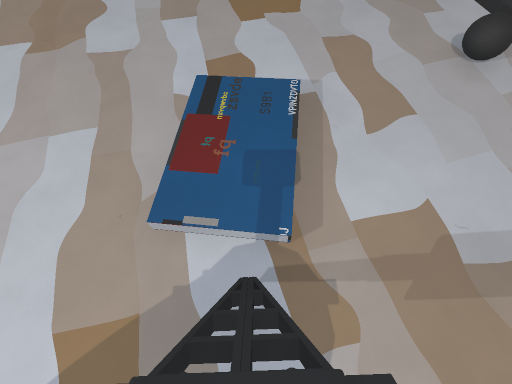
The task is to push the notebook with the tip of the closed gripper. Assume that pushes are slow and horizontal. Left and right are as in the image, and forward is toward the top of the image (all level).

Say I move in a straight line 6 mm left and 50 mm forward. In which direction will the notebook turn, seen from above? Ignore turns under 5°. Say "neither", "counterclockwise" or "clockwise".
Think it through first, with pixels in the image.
The push goes from (248, 282) to (241, 209).
In the image, it goes mostly up.
The center of mass is at (235, 145).
The push's line passes through the center of mass.
Pushing up, through the center of mass, slides it with almost no turn.
Answer: neither

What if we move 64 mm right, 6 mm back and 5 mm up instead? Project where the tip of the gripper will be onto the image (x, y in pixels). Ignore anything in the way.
(357, 289)

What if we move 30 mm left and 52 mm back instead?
(191, 383)
